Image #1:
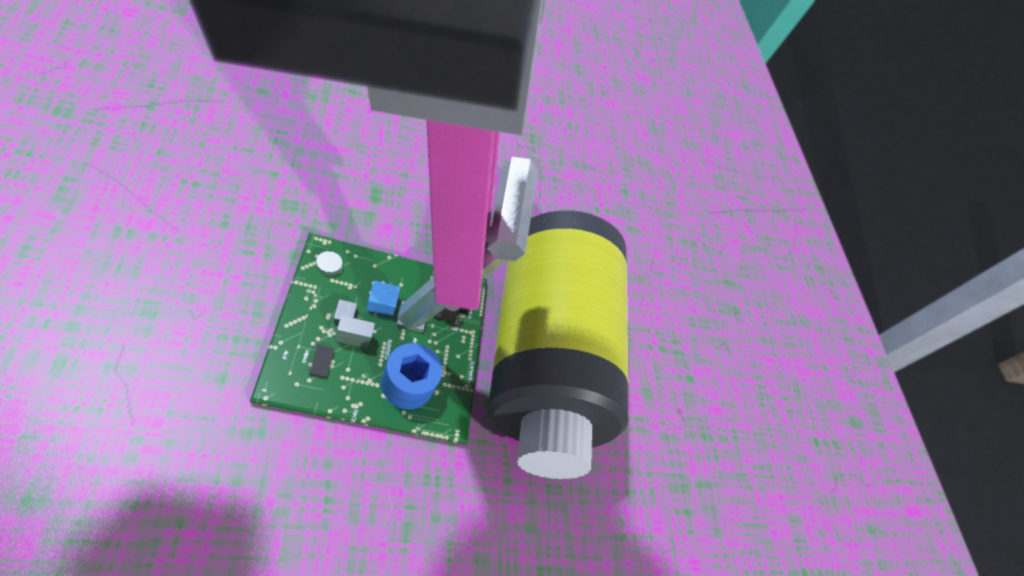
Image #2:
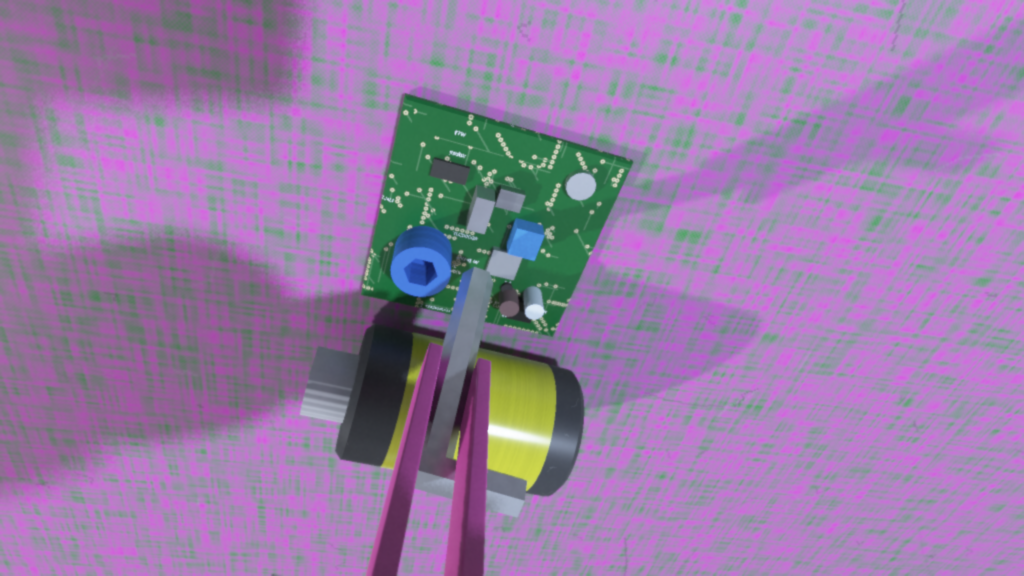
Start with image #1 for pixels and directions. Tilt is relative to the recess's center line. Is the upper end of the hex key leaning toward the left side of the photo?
No
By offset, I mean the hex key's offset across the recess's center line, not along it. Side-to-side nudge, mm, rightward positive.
7.2 mm
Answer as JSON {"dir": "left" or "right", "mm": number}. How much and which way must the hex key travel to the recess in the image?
{"dir": "right", "mm": 7.2}
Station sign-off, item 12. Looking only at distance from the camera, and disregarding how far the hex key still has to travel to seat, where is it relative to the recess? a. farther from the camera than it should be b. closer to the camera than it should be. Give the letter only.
a
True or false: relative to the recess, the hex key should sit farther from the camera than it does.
False
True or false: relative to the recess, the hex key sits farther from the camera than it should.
True
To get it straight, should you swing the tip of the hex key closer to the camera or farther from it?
closer
